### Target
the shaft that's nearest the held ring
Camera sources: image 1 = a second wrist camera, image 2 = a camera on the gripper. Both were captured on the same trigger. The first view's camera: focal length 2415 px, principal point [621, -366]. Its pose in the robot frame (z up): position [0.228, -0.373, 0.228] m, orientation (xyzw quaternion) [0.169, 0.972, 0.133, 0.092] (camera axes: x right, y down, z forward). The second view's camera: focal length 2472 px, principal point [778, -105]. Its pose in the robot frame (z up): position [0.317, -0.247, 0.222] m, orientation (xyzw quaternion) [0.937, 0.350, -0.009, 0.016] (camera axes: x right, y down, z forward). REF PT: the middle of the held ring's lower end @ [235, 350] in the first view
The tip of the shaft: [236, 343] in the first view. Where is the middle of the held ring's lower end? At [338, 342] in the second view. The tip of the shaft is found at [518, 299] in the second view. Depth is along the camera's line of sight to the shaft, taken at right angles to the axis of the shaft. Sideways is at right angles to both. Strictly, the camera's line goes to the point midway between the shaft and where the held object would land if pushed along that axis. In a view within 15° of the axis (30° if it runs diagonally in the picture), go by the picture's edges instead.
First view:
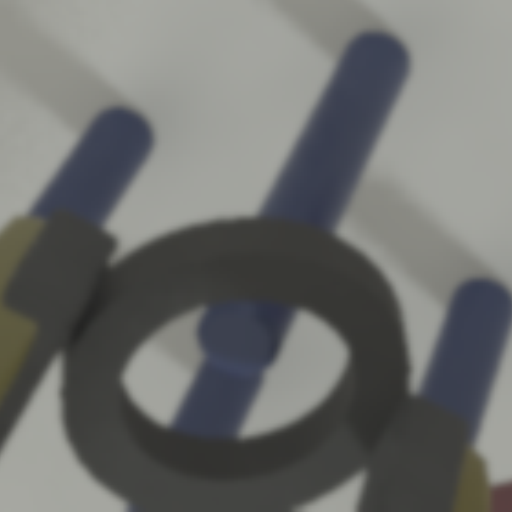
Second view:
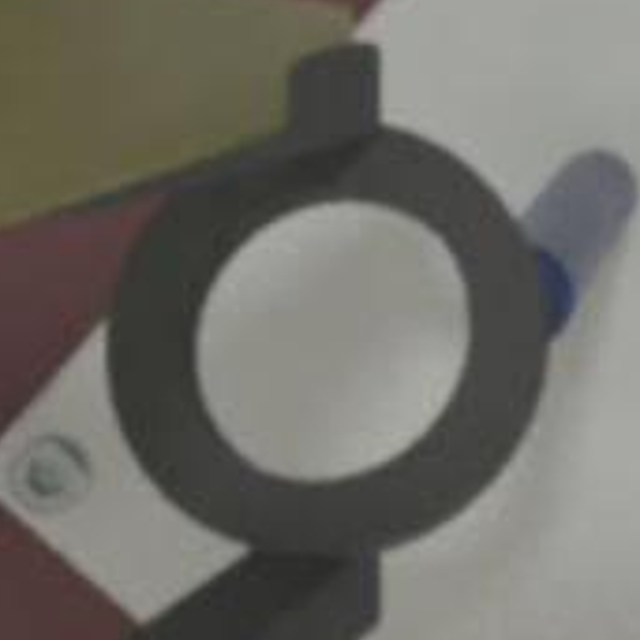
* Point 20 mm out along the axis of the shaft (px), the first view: [161, 493]
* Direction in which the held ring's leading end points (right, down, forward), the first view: [-0.19, -0.43, 0.88]
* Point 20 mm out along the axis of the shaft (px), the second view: [473, 363]
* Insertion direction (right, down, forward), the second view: [0.03, -0.02, 1.00]
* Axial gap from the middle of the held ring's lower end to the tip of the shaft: 13.2 mm
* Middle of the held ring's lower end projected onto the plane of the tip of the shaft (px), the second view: [379, 302]
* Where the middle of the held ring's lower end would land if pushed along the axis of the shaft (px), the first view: [281, 258]
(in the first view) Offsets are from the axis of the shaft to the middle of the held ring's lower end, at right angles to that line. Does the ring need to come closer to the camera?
No.
